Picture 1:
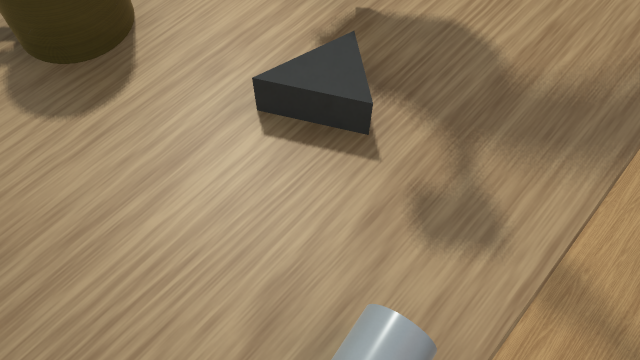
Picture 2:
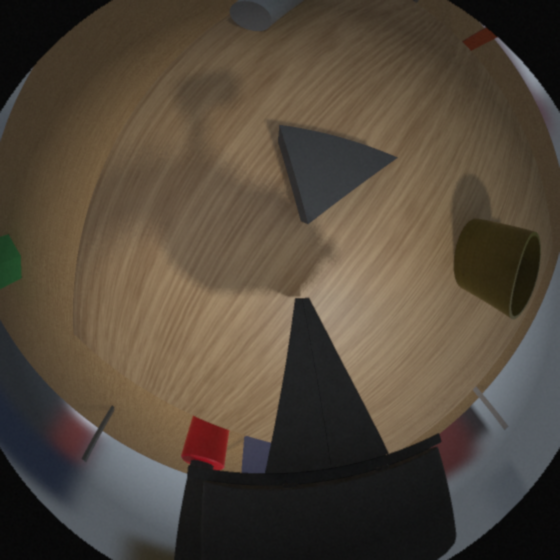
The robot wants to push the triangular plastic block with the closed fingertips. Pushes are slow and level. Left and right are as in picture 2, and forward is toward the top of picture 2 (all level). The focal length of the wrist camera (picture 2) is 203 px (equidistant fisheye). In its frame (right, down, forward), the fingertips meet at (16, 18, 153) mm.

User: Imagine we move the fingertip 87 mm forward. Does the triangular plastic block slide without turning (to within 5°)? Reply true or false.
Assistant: false

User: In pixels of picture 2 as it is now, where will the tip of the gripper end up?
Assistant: (304, 183)

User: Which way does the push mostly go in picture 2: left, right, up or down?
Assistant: up
